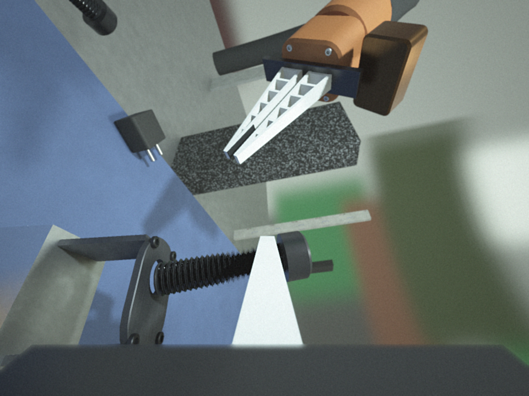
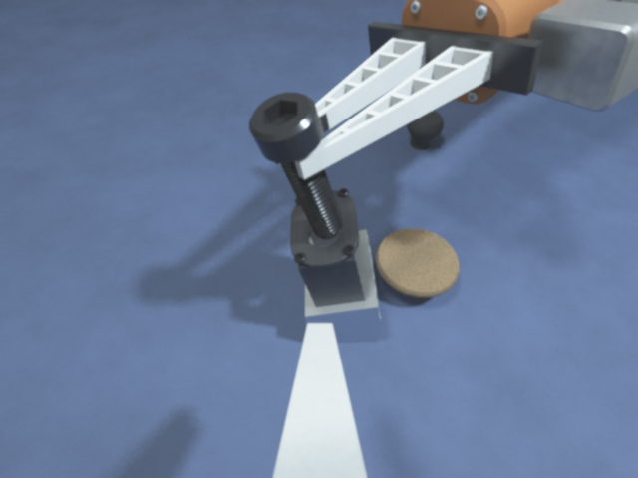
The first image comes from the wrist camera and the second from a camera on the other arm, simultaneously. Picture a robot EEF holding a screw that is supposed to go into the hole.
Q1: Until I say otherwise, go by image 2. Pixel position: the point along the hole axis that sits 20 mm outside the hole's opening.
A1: (314, 207)
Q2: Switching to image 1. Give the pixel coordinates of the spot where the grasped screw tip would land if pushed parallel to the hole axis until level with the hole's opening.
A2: (154, 279)
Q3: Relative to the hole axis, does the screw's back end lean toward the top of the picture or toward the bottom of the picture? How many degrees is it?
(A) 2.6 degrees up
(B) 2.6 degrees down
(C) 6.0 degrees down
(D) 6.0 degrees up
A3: D
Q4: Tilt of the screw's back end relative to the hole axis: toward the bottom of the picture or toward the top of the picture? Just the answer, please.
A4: Up
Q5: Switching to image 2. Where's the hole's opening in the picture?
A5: (323, 233)
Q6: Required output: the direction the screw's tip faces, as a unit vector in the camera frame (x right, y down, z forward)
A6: [0.25, 0.52, 0.82]
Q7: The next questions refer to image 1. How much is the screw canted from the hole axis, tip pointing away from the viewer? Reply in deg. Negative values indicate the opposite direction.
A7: -3.6
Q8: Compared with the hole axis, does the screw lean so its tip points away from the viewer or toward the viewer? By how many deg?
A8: Toward, 3.6 degrees
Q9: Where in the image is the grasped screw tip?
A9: (159, 279)
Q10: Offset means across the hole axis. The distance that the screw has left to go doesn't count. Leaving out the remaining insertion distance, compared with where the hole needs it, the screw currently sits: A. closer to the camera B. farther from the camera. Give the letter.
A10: A
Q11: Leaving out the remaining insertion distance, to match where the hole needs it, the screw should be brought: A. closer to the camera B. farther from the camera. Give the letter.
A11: B
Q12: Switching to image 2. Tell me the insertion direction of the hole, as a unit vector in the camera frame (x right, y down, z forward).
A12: [0.22, 0.62, 0.75]
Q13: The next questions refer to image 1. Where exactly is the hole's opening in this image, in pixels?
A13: (158, 276)
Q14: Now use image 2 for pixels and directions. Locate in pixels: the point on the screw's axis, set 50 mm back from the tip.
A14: (299, 159)
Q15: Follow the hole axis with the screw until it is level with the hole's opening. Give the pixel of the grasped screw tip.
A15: (329, 229)
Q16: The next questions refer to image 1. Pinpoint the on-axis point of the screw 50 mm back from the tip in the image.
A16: (261, 260)
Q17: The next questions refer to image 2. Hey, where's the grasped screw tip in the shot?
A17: (328, 227)
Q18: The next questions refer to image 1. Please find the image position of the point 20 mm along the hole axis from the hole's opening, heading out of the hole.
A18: (199, 273)
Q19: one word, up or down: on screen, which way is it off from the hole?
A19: down
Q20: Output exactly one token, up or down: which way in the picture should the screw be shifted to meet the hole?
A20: up
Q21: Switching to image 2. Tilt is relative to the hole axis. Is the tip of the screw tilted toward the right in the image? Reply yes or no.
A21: yes
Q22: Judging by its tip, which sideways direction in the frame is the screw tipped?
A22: Right
